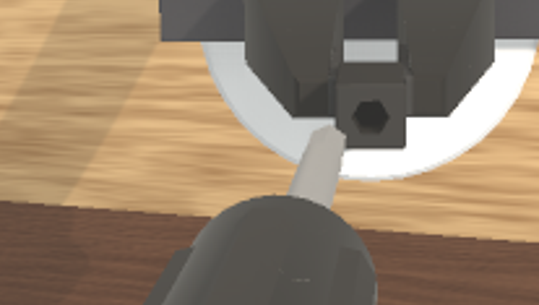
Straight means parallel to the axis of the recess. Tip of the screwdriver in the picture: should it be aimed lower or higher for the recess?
lower

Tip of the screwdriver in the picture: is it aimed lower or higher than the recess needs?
higher

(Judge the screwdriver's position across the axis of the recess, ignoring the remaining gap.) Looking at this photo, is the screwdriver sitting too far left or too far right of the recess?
It's sitting too far left.

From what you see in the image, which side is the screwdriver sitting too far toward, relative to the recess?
The left

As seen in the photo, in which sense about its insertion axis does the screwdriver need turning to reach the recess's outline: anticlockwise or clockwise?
clockwise

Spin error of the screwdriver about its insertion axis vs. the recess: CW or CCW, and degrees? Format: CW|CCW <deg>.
CCW 23

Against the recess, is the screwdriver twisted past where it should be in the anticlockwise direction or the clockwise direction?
anticlockwise

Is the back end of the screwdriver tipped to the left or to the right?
left
